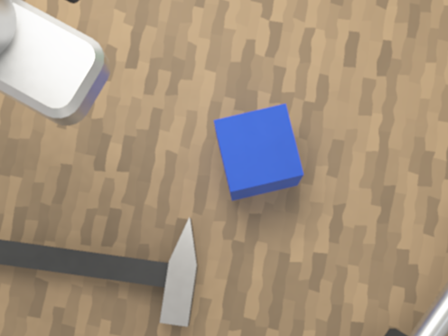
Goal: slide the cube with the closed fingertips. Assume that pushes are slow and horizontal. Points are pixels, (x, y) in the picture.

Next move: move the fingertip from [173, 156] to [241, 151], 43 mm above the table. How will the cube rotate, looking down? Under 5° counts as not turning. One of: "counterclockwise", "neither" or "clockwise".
neither
